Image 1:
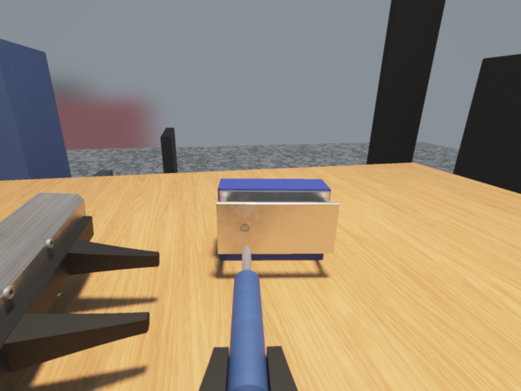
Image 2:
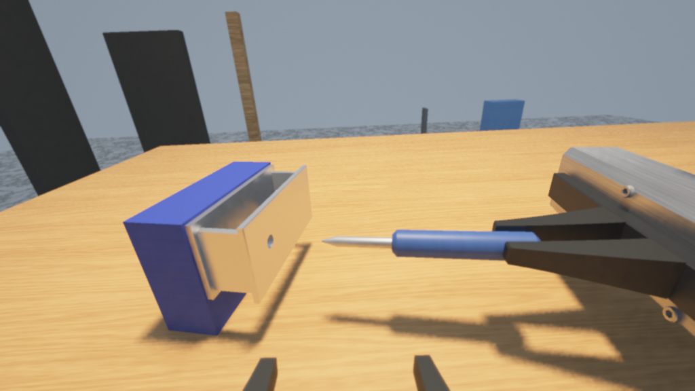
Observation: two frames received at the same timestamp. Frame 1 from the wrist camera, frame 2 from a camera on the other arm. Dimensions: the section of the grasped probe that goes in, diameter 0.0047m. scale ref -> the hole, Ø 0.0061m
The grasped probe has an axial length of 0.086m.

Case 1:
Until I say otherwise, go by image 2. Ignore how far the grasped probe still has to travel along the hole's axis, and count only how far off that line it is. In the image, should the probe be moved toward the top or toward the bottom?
Bottom
